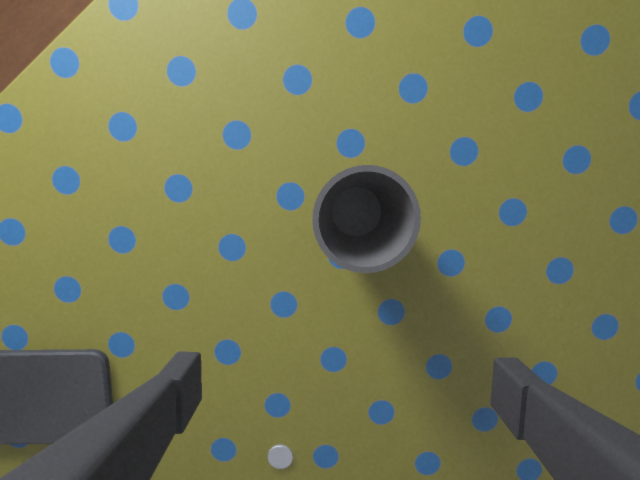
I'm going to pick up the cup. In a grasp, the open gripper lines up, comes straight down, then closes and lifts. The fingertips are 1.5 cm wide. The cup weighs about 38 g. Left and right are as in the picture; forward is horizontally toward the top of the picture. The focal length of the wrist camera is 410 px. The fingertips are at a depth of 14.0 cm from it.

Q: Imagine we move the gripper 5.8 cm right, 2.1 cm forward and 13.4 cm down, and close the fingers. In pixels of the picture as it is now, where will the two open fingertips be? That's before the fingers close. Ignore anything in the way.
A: (347, 251) and (497, 254)

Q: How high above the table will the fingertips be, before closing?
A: 3.2 cm

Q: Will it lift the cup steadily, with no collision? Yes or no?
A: No
